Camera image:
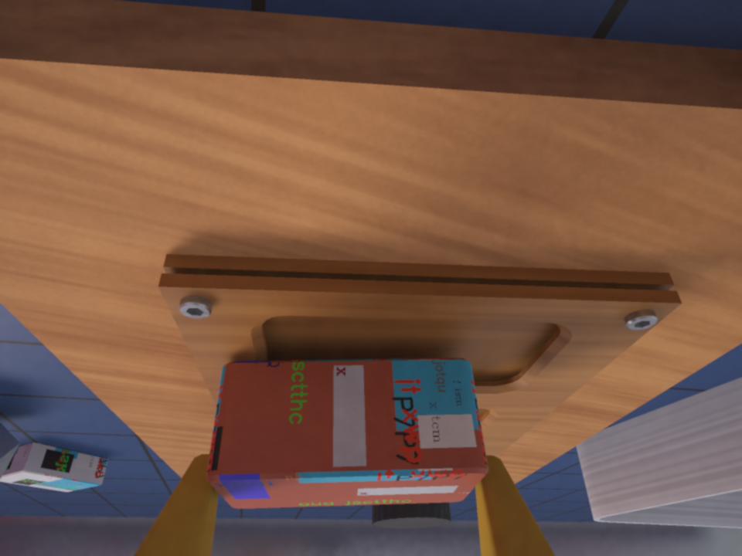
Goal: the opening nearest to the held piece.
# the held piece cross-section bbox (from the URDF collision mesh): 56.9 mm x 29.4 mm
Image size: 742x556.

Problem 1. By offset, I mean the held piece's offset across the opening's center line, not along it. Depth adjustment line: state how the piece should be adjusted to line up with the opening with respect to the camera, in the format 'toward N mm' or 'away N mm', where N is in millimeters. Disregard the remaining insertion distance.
toward 10.8 mm

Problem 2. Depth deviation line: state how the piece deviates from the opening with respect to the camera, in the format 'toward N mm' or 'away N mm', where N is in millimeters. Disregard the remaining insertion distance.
away 10.8 mm

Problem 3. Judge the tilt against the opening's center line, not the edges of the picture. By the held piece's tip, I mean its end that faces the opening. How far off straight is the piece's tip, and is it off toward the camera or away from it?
2°, away from the camera

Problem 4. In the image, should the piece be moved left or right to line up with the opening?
Right

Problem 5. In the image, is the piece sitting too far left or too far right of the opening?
Left

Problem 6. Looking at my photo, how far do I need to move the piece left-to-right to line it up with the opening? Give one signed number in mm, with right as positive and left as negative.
+14.1 mm

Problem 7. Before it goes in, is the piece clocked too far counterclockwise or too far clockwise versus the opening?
counterclockwise

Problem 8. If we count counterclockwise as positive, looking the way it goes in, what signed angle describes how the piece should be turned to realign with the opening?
-3°
